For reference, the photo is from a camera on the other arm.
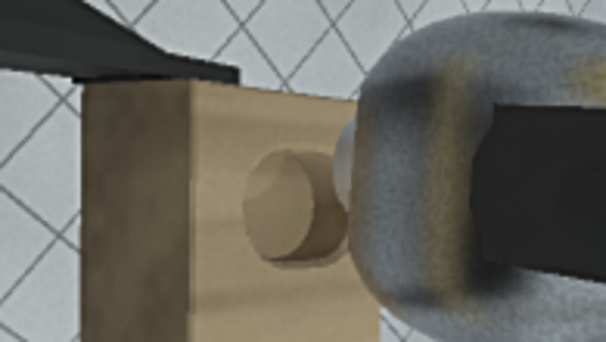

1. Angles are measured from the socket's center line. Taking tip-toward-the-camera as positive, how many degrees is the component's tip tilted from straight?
-6 degrees

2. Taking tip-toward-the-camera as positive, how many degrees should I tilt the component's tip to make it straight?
6 degrees

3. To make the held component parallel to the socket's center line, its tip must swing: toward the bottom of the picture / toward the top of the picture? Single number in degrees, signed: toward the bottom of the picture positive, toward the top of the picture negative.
5

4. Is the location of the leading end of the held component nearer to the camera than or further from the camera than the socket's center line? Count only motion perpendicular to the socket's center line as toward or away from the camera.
nearer

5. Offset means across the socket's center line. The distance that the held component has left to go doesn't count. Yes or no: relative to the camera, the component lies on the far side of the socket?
No

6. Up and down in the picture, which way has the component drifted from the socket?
Up

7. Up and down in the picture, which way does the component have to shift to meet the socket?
Down

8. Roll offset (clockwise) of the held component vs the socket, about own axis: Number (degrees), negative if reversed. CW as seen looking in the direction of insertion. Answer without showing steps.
0

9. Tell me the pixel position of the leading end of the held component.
(391, 165)

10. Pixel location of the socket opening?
(307, 205)

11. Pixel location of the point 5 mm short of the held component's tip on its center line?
(427, 169)

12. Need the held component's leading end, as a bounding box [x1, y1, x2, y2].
[332, 109, 444, 220]

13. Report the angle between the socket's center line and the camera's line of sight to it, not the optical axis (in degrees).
48

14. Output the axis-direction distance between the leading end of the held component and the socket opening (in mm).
13

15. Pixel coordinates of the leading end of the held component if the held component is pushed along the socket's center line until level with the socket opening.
(293, 165)

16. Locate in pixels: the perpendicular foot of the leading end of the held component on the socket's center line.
(404, 207)
